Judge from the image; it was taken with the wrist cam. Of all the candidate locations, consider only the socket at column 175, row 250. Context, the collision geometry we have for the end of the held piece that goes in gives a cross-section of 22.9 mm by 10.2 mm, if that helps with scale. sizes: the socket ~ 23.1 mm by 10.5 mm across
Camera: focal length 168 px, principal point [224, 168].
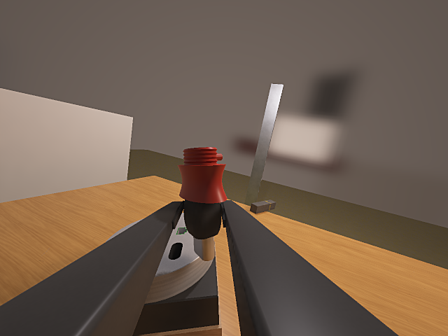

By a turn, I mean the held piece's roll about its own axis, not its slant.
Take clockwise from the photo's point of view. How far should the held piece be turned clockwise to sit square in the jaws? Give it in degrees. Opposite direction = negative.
30

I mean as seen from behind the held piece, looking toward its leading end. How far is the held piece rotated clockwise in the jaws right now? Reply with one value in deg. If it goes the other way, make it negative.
-30
